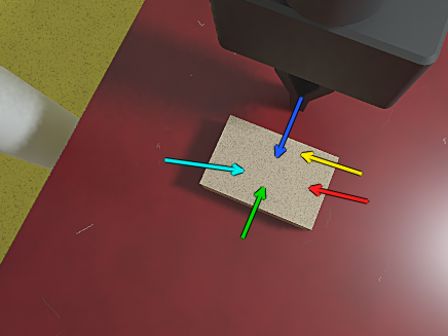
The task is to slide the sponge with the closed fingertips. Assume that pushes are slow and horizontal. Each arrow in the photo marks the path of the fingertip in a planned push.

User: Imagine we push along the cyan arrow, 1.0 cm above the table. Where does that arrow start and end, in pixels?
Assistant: From [166, 160] to [241, 170]

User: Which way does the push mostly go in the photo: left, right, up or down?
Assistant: right

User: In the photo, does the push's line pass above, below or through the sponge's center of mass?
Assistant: Through it

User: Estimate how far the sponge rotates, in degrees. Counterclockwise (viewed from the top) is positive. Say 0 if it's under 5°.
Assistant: 0
